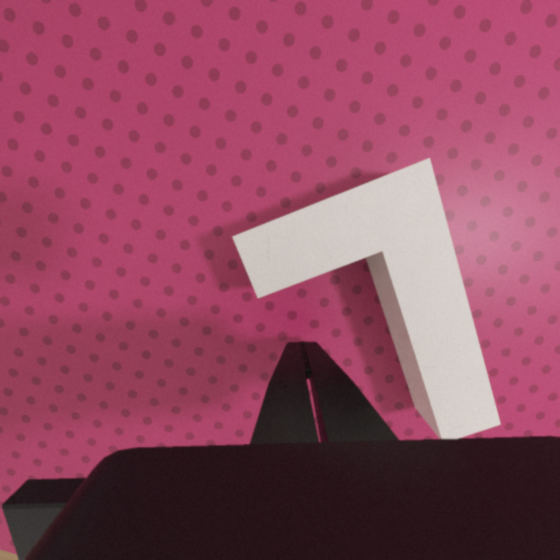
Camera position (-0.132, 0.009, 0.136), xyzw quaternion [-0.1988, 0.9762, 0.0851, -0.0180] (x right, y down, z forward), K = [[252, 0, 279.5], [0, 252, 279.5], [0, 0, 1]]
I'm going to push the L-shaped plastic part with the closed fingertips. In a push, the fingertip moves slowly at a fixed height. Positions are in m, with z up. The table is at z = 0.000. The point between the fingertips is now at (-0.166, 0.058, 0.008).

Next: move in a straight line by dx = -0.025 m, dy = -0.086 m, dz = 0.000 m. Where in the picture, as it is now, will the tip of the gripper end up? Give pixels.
(418, 213)

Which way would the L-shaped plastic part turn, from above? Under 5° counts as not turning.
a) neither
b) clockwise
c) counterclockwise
b
